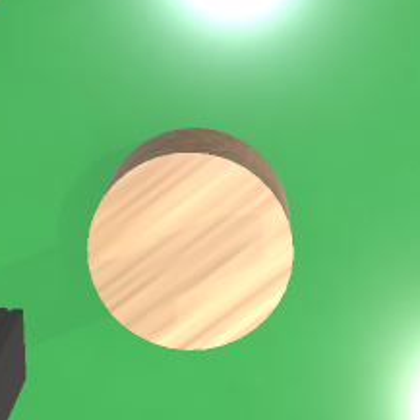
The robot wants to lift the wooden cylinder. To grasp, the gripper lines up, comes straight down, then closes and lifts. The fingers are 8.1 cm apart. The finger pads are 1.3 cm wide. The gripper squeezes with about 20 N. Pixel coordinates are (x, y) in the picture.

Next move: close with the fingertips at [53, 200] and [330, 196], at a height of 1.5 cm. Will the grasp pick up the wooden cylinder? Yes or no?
Yes
